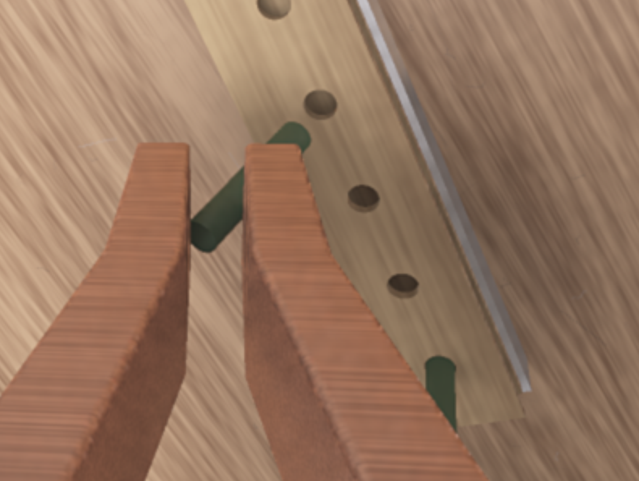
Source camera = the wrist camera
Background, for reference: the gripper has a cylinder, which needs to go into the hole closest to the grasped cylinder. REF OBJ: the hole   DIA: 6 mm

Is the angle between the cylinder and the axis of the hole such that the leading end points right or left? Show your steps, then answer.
Leading end at (296, 135)
20 mm back along its center line: (232, 203)
If it were straight, that would be at (277, 198)
The difference has a component of 42.6 px left
At about 6.85 px/mm, that's 42.6 / 6.85 = 6.2 mm
Its rear end leans asin(6.2 / 20) = 18° that way, so its leading end points right
Answer: Right
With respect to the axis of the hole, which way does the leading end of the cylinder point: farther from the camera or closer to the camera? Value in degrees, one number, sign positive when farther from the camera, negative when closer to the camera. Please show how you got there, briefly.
Leading end at (296, 135)
20 mm back along its center line: (232, 203)
If it were straight, that would be at (277, 198)
The difference has a component of 22.9 px farther from the camera
At about 5.69 px/mm, that's 22.9 / 5.69 = 4.0 mm
Its rear end leans asin(4.0 / 20) = 12° that way, so its leading end points closer to the camera
Answer: -12
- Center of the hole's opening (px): (320, 104)
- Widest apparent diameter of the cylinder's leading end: 33 px
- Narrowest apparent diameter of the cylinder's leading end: 24 px
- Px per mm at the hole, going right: 5.7
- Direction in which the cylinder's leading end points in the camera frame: [0.59, -0.49, 0.64]
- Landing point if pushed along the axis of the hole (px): (306, 102)
